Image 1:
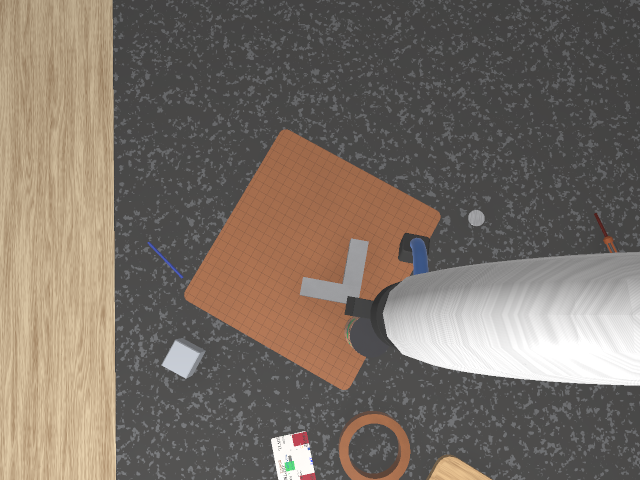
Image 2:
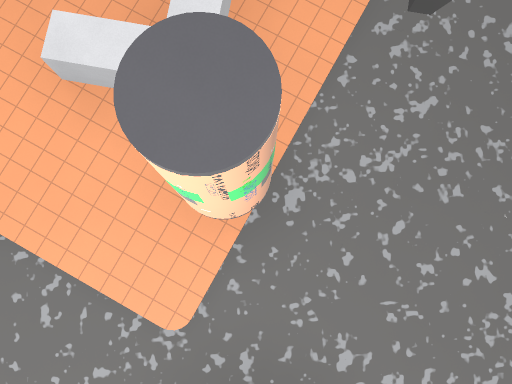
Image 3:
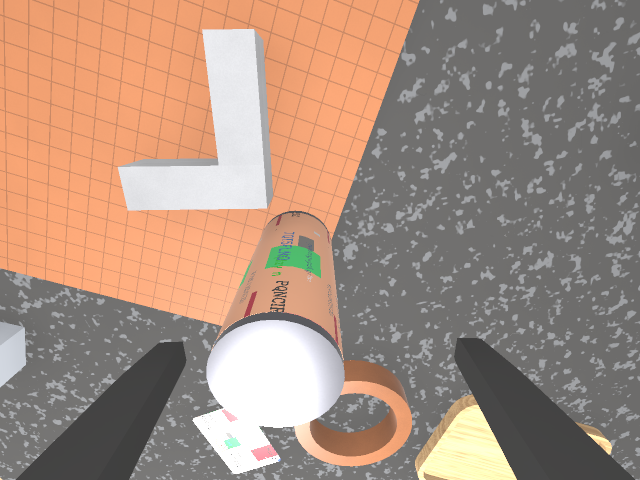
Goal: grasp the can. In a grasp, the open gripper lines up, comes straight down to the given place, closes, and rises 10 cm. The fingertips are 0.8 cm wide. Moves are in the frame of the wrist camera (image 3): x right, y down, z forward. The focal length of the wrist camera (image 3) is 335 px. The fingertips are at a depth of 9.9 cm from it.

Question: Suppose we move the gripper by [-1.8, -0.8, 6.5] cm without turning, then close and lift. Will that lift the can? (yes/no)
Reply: yes

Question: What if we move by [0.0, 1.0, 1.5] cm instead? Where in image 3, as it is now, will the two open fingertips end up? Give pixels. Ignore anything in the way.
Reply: [202, 366] and [438, 363]

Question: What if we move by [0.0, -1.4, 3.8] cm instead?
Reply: [222, 286] and [417, 283]

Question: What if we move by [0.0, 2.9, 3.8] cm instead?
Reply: [222, 391] and [417, 388]

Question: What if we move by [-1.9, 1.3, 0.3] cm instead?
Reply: [126, 388] and [389, 385]

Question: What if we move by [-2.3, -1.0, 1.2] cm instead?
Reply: [128, 308] and [370, 305]

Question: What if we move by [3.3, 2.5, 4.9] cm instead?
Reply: [304, 371] and [486, 368]

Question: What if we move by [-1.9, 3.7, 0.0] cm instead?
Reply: [121, 474] and [392, 471]

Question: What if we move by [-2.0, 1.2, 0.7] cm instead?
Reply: [130, 382] and [382, 378]
